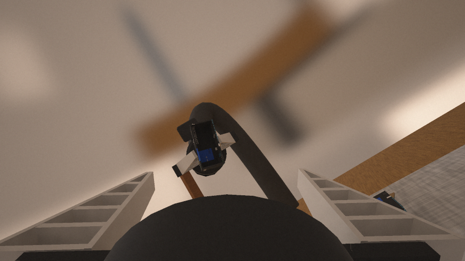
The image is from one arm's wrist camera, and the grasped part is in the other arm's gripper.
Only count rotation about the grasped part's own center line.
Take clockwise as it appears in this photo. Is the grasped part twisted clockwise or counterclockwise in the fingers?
clockwise
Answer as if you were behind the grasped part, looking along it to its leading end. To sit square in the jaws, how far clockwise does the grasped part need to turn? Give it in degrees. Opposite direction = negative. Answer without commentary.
16
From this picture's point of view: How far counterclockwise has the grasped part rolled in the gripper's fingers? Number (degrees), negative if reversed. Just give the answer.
-16
